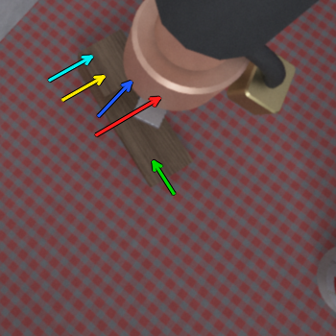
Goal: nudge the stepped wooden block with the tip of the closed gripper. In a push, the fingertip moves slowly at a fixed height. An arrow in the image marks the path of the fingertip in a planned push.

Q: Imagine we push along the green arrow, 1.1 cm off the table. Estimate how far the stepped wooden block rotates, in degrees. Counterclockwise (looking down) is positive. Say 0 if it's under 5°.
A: 0
